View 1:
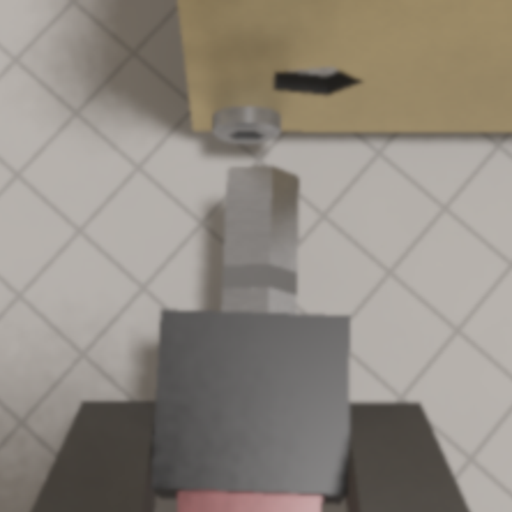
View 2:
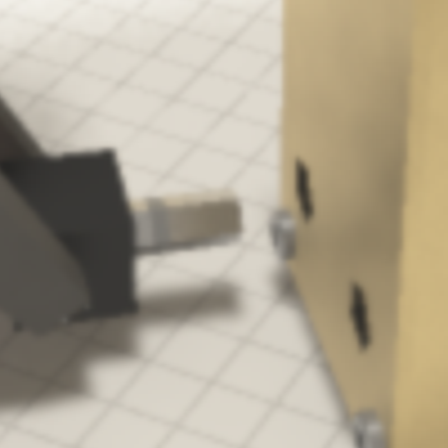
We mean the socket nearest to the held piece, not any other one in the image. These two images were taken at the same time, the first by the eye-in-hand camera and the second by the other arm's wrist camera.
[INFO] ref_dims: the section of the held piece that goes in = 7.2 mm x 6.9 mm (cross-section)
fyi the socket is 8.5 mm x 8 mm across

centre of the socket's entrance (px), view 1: (314, 81)
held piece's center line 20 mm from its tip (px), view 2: (80, 235)
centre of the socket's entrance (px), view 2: (303, 190)
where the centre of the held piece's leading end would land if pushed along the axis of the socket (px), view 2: (293, 207)
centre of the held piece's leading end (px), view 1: (259, 174)
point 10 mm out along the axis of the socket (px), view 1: (315, 186)
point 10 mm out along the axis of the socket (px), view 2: (225, 202)
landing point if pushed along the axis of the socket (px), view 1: (259, 101)

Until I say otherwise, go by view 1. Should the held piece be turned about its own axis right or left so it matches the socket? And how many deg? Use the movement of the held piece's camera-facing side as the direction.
0°

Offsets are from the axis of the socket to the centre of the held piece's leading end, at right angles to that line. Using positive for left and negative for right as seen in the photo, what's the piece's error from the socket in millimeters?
+5 mm

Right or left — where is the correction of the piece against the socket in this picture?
Right

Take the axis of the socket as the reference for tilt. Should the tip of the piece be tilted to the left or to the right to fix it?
The tip should be tilted to the left.

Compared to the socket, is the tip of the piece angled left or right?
Right.

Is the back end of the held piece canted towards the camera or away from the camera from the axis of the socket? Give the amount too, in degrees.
0°

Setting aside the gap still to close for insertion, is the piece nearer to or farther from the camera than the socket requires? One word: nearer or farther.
farther
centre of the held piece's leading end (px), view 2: (237, 215)
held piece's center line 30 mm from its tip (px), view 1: (249, 502)

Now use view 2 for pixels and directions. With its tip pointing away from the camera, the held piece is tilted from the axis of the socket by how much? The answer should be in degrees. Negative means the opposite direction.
-1

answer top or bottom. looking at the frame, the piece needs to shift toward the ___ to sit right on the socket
top

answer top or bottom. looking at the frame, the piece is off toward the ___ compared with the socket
bottom
